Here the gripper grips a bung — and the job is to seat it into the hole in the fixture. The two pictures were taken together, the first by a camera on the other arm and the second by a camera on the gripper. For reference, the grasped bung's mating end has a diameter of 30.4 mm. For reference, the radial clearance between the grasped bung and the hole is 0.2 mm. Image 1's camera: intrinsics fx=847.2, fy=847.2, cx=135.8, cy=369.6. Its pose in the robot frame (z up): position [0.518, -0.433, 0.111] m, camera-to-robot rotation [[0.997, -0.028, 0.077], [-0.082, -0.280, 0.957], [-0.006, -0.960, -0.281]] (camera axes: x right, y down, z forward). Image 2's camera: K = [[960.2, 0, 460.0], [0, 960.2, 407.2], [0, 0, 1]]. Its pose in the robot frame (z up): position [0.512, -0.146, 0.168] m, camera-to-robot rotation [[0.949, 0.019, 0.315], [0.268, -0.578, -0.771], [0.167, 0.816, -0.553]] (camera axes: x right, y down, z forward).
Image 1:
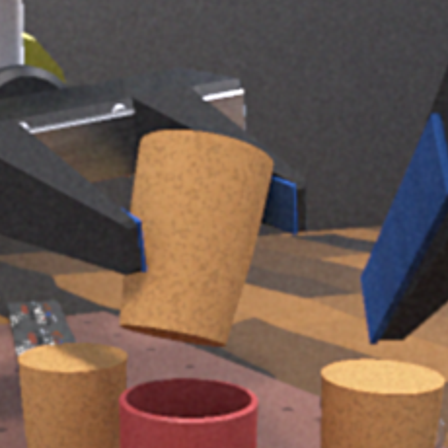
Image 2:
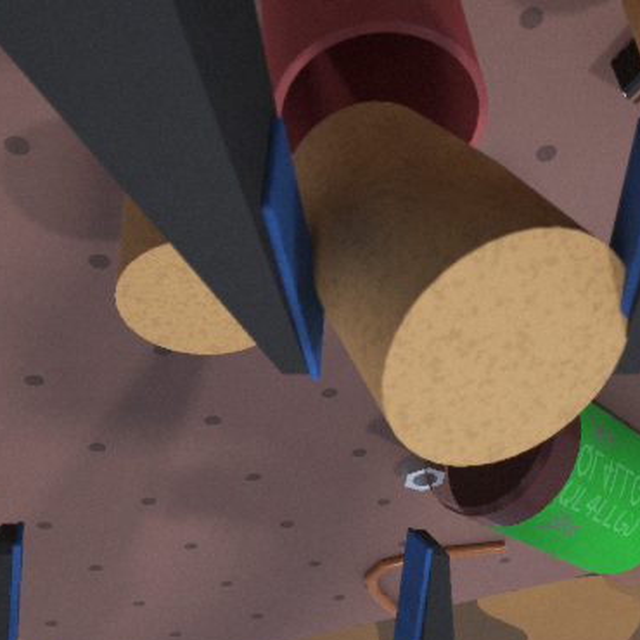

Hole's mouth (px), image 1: [188, 397]
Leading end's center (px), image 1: [172, 335]
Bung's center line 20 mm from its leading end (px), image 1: [187, 253]
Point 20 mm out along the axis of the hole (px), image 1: [189, 317]
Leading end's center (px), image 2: [367, 188]
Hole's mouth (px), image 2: [381, 120]
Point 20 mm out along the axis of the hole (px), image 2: [398, 210]
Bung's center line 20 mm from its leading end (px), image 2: [424, 254]
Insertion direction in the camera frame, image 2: [-0.17, -0.82, 0.55]
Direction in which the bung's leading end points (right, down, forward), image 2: [-0.44, -0.59, 0.68]
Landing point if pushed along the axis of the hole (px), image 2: [355, 118]
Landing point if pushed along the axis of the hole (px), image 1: [172, 398]
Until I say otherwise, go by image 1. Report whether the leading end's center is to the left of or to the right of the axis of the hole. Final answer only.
Left
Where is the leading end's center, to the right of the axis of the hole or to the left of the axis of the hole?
Left
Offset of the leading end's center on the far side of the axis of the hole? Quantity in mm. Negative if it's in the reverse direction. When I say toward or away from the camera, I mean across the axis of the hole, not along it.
-0.7
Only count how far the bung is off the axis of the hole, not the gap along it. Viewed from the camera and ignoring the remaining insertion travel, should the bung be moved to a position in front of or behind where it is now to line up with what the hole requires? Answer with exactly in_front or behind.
behind
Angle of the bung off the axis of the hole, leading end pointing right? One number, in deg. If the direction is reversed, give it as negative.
-10
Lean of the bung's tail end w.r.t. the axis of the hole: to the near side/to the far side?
Far side
